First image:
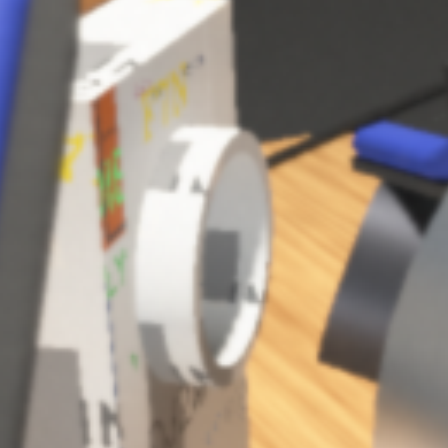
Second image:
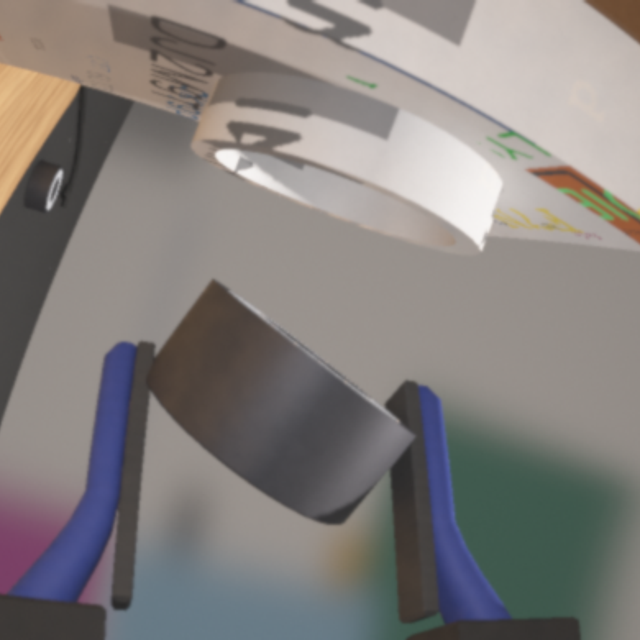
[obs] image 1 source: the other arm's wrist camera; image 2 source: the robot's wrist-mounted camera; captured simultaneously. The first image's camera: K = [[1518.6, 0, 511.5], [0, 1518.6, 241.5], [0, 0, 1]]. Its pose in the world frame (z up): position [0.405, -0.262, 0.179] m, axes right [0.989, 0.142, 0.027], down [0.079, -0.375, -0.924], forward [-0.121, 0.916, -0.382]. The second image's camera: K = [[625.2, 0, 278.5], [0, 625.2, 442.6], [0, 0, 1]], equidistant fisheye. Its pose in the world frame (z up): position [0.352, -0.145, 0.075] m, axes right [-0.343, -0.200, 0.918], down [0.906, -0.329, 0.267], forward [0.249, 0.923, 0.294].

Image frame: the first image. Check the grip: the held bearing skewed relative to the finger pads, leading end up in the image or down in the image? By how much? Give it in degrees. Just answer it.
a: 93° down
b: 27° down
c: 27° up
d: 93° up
c

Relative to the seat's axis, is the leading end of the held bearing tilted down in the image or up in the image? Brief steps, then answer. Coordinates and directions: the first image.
Leading end at [355, 260]
10 mm back along its center line: [425, 286]
If it were straight, that would be at [428, 266]
The difference has a component of 19.8 px down in the image
At about 7.4 px/mm, that's 19.8 / 7.4 = 2.7 mm
Its back end leans asin(2.7 / 10) = 16° that way, so its leading end points up in the image
Answer: up

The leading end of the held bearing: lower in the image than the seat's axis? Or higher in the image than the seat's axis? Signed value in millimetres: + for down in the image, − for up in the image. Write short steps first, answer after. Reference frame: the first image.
Leading end at [355, 260], seat at [236, 259]
Gap along the axis ≈ 18.2 mm
Pushed straight in, it lands at [225, 250]
Its miss has a component of 8.2 px up in the image
Scale that way ≈ 7.21 px/mm
Offset = 8.2 / 7.21 = 1.1 mm
Answer: -1.1

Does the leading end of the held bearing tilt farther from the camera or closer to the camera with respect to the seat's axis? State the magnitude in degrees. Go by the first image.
8° closer

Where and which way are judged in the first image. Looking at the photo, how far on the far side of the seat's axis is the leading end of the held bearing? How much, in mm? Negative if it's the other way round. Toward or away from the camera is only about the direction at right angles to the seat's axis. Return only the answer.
-5.2

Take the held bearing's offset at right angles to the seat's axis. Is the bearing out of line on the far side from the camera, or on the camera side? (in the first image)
On the camera side, 5.2 mm.
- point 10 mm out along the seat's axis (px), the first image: [305, 264]
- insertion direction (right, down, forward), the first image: [-0.99, -0.08, 0.12]
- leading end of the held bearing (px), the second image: [315, 355]
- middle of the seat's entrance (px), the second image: [335, 198]
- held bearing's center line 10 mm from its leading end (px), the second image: [262, 423]
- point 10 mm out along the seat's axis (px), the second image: [306, 276]
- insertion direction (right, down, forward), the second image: [0.34, -0.91, -0.25]
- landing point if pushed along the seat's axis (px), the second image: [371, 207]
